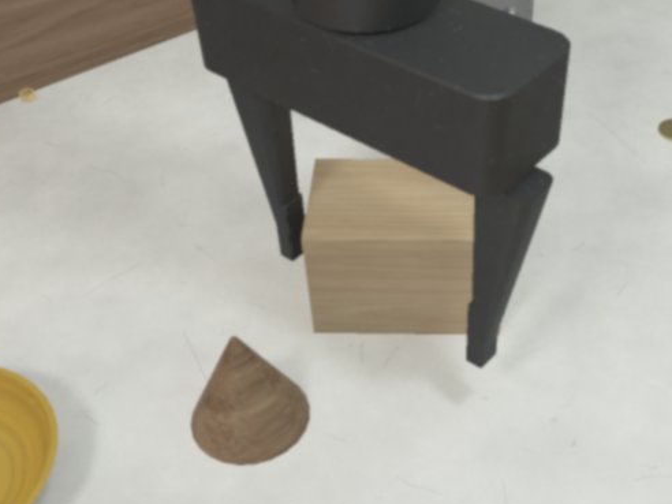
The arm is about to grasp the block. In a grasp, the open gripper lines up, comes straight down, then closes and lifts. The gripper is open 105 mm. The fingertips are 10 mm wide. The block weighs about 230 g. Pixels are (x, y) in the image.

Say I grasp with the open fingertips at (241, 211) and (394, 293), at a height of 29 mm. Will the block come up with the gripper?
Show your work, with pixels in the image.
Way in: a finger hits the block at (414, 240).
Answer: No
